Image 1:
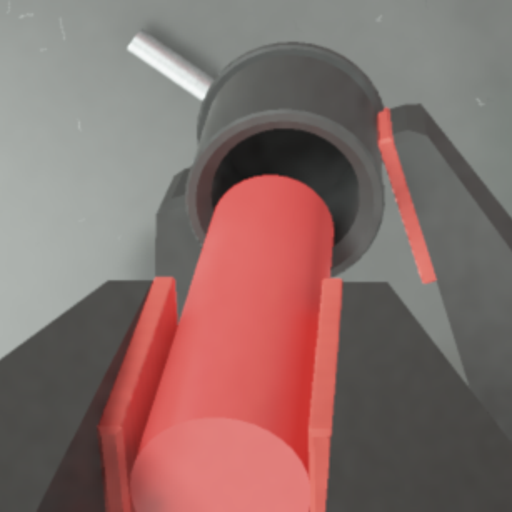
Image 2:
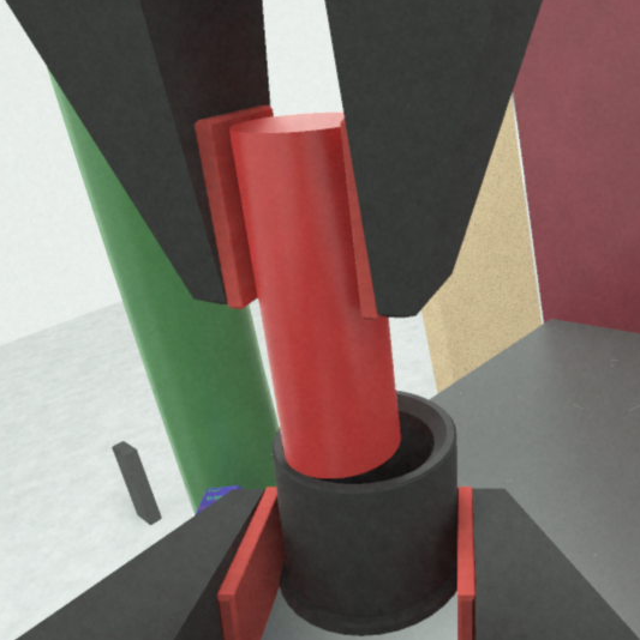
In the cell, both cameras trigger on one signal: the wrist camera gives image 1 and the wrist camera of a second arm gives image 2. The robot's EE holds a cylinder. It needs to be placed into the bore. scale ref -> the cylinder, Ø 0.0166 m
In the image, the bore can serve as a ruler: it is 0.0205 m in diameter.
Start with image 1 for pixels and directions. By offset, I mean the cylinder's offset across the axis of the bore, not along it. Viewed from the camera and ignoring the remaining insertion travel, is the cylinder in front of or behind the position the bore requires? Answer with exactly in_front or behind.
behind

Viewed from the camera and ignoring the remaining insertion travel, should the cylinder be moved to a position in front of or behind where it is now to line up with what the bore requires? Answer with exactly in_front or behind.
in_front

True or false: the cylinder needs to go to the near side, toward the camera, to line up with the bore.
True

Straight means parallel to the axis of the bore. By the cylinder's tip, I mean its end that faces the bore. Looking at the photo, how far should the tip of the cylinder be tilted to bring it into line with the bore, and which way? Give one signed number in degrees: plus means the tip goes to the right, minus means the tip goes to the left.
-2.1°

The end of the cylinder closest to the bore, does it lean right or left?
It leans right.

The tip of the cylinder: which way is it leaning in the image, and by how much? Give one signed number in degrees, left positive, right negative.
-2.1°

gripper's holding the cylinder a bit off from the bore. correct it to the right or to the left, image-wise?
to the right

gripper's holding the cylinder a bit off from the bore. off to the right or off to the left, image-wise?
to the left

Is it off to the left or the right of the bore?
left
